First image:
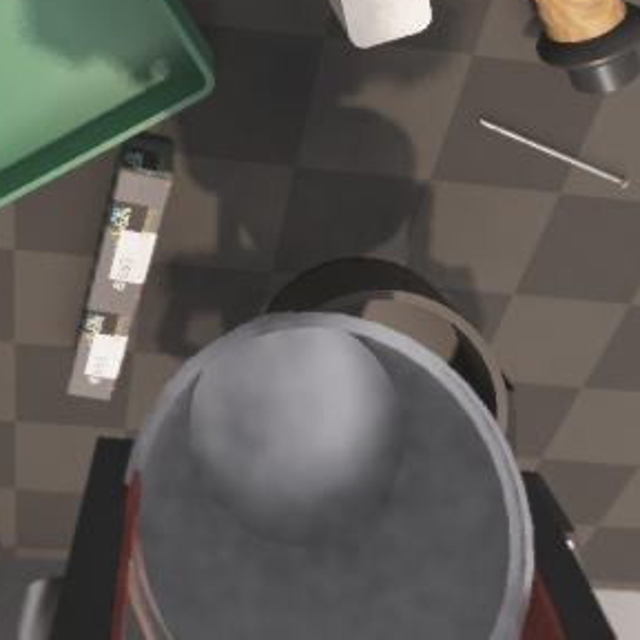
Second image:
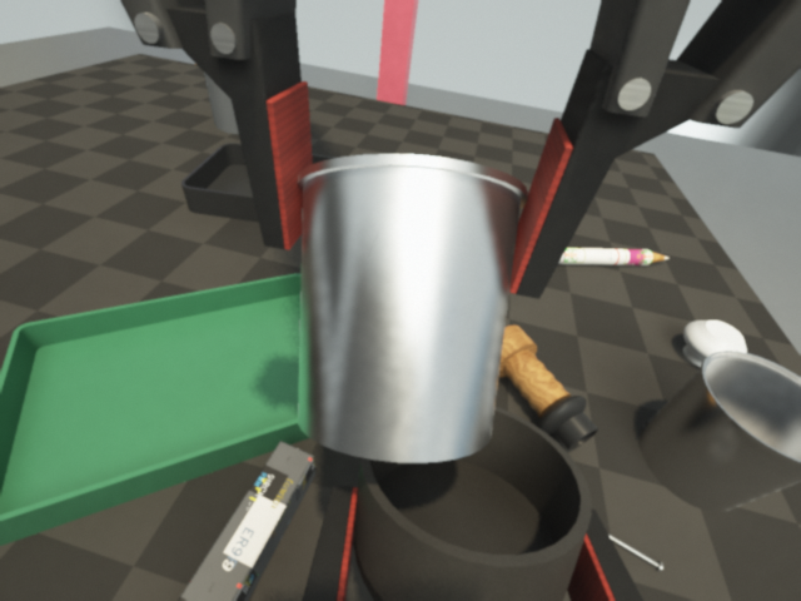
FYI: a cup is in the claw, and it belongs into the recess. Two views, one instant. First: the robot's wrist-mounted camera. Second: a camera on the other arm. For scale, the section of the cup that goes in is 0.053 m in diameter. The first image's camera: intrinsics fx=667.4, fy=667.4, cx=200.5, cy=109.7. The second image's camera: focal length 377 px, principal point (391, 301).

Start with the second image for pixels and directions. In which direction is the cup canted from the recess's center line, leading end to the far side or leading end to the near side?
near side

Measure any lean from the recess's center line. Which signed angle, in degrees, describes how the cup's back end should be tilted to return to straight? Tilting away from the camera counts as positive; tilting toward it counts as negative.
-16°
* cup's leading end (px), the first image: (295, 426)
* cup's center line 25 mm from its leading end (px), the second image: (400, 330)
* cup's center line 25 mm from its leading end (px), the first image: (302, 454)
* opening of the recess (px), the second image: (470, 458)
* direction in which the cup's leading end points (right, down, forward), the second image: [-0.07, 1.00, 0.03]

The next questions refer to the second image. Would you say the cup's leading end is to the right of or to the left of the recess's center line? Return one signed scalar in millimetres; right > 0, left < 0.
-22.7

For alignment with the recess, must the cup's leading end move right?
yes
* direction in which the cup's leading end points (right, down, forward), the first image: [0.07, 0.23, 0.97]
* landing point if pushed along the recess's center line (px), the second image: (391, 446)
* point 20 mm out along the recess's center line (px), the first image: (402, 456)
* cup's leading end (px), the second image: (394, 419)
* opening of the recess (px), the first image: (381, 411)
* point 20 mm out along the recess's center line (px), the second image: (482, 397)
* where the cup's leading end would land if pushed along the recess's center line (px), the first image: (291, 406)

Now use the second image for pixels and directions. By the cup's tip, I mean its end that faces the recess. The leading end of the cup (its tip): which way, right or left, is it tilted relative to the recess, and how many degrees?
Right, 4°

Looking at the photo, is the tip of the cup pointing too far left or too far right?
It's pointing too far right.

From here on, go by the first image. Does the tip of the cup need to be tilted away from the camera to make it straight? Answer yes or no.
no

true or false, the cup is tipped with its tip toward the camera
false

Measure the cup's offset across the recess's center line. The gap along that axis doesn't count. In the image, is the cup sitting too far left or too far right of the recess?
Left

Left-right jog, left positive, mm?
-21.4 mm
